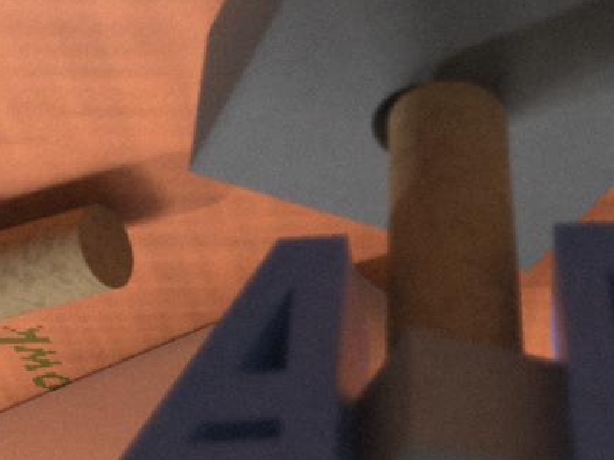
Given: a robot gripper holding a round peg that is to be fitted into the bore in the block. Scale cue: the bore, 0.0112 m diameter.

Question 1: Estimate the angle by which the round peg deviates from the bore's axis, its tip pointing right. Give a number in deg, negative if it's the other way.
0

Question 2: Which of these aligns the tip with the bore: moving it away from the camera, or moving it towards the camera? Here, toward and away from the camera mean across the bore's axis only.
away

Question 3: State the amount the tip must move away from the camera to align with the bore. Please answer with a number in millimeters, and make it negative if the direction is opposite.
+3.1

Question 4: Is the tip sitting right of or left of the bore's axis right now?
right

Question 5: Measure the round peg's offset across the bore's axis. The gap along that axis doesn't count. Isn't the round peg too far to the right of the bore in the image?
Yes

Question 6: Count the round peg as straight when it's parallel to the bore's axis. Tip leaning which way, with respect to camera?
Away from the camera.

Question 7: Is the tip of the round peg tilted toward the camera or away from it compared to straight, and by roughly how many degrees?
Away from the camera, 2°
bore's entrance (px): (434, 126)
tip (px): (448, 124)
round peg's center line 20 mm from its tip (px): (454, 310)
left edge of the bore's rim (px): (371, 127)
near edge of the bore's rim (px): (432, 82)
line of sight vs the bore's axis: 47 degrees
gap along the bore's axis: 2.6 mm
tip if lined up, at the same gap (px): (435, 148)
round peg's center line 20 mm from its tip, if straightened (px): (456, 316)
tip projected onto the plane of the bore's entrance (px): (447, 102)
